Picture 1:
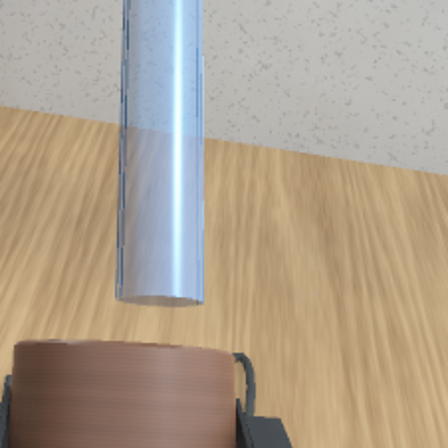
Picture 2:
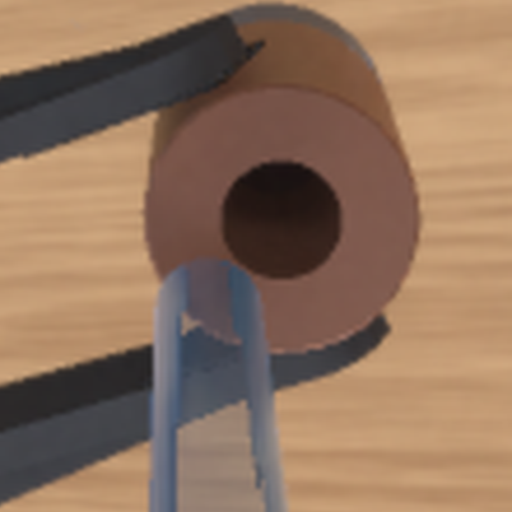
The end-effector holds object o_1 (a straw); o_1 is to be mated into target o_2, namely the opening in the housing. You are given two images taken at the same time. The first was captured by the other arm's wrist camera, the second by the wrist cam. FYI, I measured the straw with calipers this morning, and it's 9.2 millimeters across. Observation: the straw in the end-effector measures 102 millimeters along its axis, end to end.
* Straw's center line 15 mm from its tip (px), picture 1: (160, 158)
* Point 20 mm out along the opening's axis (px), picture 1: (126, 167)
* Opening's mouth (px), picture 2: (281, 220)
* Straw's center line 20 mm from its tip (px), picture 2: (212, 387)
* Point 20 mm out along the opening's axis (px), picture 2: (287, 286)
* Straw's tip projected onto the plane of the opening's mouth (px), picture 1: (159, 345)
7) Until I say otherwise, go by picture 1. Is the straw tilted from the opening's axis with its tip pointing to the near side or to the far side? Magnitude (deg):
Near side, 1.2°
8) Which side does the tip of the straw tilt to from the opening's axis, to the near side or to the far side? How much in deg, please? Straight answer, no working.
Near side, 1.2°
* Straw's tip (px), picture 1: (159, 301)
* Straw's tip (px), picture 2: (208, 310)
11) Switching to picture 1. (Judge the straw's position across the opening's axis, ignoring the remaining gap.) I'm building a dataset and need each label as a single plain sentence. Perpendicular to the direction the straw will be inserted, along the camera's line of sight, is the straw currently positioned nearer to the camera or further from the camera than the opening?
It is positioned nearer to the camera.
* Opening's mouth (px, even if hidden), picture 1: (123, 348)
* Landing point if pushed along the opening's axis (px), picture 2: (208, 296)
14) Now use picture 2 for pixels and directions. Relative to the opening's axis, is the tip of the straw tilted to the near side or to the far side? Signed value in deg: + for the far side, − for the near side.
0.2
